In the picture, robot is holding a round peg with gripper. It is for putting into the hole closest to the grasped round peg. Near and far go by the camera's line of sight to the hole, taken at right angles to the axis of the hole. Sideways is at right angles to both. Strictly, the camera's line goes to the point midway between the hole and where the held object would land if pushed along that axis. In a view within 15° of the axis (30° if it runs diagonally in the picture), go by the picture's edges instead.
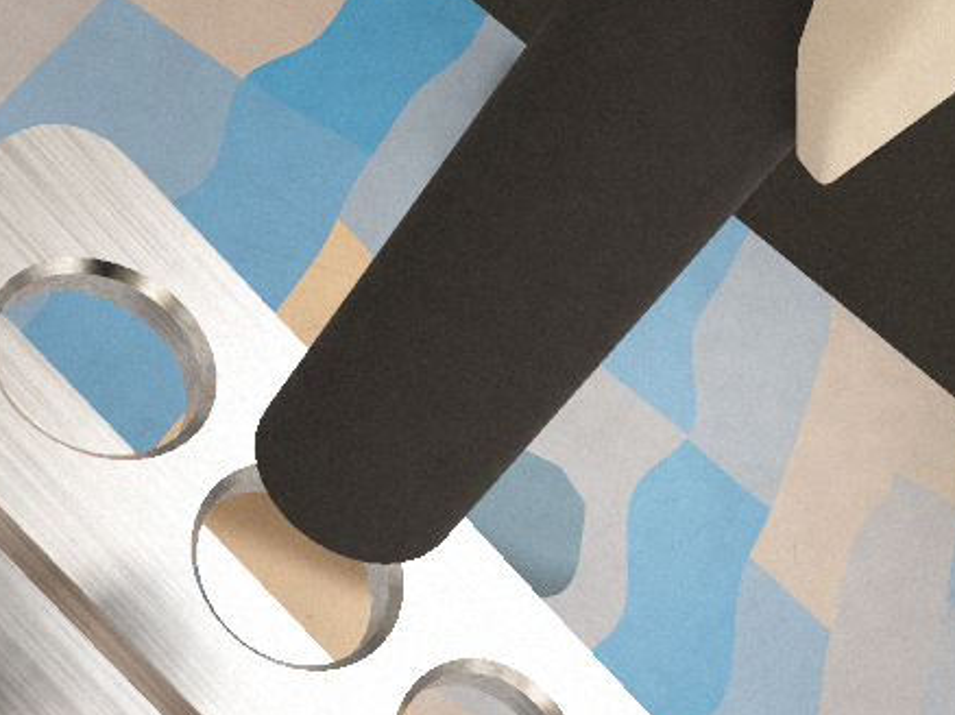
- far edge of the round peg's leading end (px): [419, 417]
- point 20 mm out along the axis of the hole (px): [386, 487]
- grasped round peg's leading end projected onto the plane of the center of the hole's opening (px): [256, 564]
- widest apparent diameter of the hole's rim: 207 px
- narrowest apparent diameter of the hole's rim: 171 px
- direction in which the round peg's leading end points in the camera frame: [-0.58, 0.60, 0.55]
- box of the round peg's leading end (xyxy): [254, 380, 459, 564]
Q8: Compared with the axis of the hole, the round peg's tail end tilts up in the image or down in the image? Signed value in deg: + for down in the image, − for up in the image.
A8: -6
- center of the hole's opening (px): [301, 563]
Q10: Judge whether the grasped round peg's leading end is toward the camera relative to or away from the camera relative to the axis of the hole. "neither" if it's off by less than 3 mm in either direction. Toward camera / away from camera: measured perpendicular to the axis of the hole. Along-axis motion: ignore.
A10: toward
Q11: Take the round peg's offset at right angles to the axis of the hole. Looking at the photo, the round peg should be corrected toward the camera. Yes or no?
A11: No
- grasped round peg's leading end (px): [360, 469]
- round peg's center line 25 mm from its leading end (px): [470, 331]
